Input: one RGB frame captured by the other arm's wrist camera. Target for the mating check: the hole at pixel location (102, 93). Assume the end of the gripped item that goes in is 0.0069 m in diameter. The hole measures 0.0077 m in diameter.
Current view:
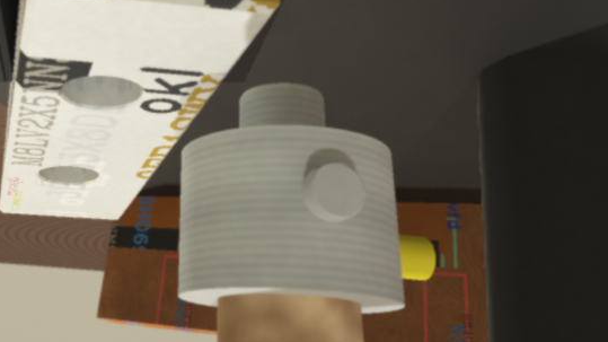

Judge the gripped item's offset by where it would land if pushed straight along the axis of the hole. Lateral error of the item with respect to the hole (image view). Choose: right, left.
Right

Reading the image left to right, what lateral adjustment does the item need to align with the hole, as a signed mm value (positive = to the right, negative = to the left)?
-16 mm

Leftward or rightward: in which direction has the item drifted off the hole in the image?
Rightward

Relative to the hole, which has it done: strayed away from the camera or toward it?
toward

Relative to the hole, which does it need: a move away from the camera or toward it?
away

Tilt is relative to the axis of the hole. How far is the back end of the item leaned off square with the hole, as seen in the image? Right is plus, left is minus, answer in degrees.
-3°

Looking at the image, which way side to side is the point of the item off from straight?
Right

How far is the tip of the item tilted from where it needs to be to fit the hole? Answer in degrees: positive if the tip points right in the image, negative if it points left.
+3°

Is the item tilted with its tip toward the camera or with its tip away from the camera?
It's tilted 2° with its tip toward the camera.
